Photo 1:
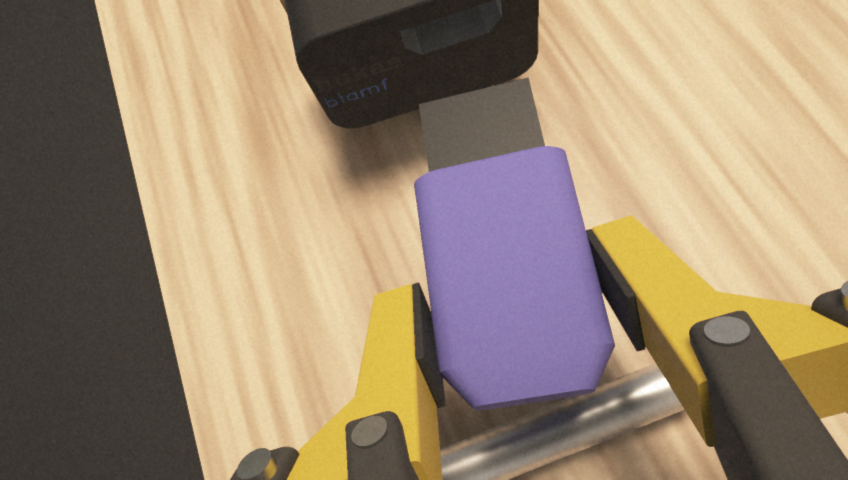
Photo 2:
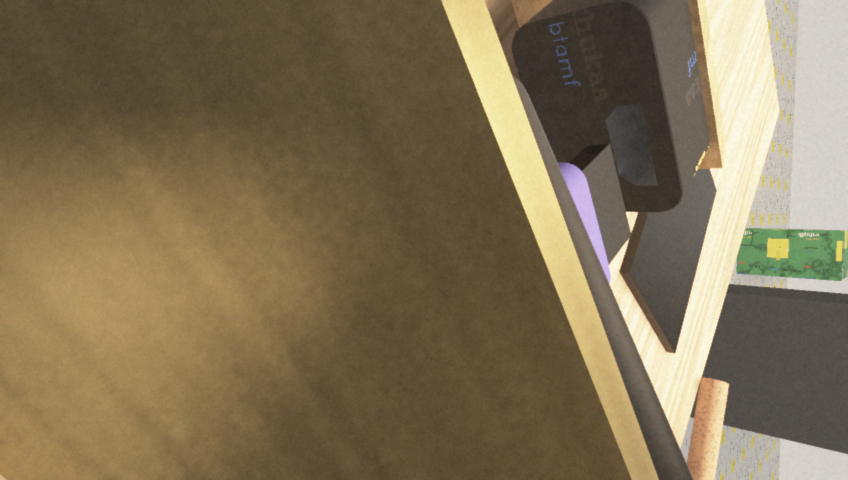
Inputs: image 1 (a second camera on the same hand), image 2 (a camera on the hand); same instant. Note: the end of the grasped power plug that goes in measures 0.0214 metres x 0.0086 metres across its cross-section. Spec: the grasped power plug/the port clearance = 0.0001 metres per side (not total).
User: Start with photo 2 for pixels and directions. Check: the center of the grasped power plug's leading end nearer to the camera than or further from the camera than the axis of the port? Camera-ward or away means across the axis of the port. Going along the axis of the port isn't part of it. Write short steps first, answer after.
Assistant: Photo 2: leading end at x=602, y=191, port at x=630, y=147
Photo 1: leading end at x=475, y=102, port at x=452, y=29
Let g be the gap along the axis, d the offset away from photo 2's camera, and s the offset to the right in photo 2
s ≈ 0.3 mm
In photo 2 it looks 10.7 mm out along the axis: 0.58 g + 0.82 d = 10.7
In photo 1 it looks -0.4 mm across the axis (right is positive): 0.69 d + 0.72 s = -0.4
Solving: g = 19.7 mm, d = -0.9 mm
=> nearer
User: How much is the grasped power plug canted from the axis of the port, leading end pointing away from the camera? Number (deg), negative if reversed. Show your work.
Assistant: If it were straight, the grasped power plug would be seen about 40° from end-on
It's seen about 35° from end-on
Its tail end leans 40 - 35 = 5° nearer to the camera, so its leading end points further from the camera
=> +5
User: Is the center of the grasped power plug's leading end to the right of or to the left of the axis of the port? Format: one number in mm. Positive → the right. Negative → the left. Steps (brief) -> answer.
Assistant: Leading end at x=602, y=191, port at x=630, y=147
Gap along the axis ≈ 20.0 mm
Pushed straight in, it lands at x=633, y=144
Its miss has a component of 1.5 px to the right
Scale that way ≈ 4.33 px/mm
Offset = 1.5 / 4.33 = 0.3 mm
=> +0.3
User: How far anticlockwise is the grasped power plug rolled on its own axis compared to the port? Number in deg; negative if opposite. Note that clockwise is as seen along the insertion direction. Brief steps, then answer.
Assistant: Across its leading end, its midline runs from x=590, y=145 to x=613, y=234
Matched to the port, that would run from x=592, y=144 to x=611, y=234
So it's rolled about 2° anticlockwise
=> +2
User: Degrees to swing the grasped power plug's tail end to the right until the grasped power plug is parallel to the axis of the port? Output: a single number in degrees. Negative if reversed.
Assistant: +4
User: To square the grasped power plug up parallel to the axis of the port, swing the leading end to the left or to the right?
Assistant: left
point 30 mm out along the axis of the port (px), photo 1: x=492, y=146
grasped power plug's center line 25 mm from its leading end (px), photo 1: x=497, y=216
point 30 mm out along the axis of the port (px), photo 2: x=580, y=219
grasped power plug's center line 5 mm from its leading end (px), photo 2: x=592, y=201
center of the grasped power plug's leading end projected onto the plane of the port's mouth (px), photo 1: x=449, y=27
